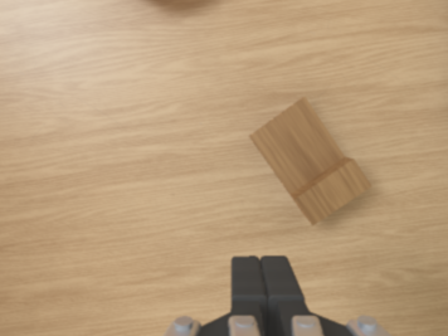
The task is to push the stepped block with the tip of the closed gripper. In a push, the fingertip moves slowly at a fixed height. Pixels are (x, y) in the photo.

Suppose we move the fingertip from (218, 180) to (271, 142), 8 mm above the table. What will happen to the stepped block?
It slides, and turns clockwise by about 20° (seen from above).
